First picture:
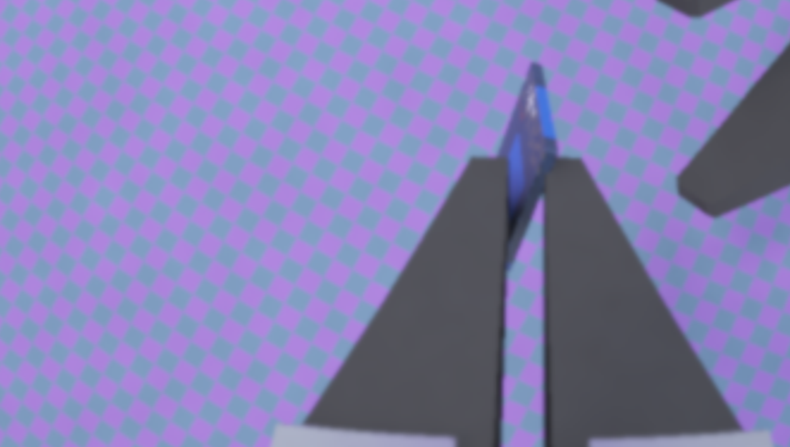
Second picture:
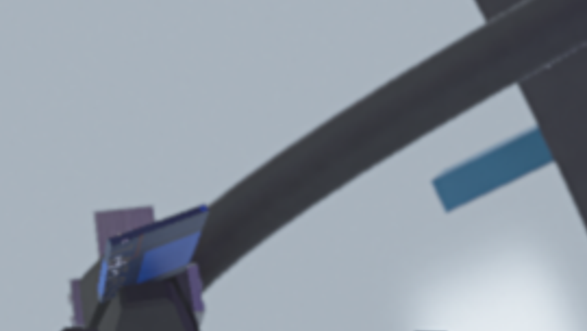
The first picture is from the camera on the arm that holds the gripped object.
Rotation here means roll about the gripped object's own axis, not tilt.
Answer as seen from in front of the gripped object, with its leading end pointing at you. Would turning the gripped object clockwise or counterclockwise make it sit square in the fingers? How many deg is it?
Clockwise, 18°

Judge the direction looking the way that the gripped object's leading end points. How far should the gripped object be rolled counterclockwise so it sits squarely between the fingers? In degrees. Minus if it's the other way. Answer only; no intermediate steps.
+18
